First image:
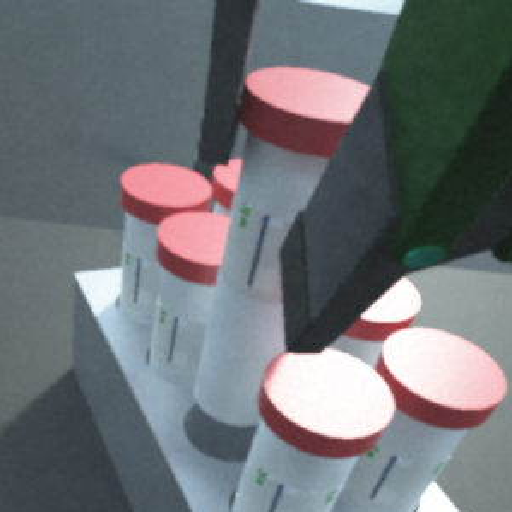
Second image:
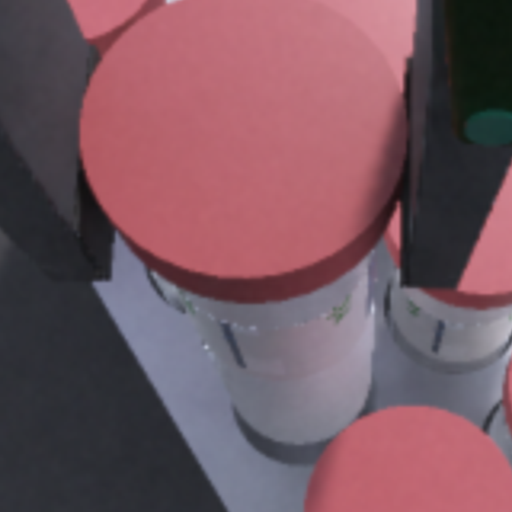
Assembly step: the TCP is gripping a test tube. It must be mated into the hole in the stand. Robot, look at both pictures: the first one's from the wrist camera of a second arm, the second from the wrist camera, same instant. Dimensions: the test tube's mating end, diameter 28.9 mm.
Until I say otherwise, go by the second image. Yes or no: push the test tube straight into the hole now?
Yes. It's lined up and straight, so guide it straight in.
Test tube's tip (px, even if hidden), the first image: (234, 397)
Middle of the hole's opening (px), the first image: (226, 428)
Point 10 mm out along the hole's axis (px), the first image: (231, 409)
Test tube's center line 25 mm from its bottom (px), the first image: (250, 341)
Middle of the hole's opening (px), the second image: (304, 395)
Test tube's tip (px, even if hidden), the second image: (300, 375)
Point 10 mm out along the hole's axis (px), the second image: (301, 383)
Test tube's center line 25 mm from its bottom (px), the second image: (292, 339)
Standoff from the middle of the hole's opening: 16 mm
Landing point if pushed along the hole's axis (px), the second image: (304, 395)
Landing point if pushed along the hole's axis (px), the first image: (226, 428)
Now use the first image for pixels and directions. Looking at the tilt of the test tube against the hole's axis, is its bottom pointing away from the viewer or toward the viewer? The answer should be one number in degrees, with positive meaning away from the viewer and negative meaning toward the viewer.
0
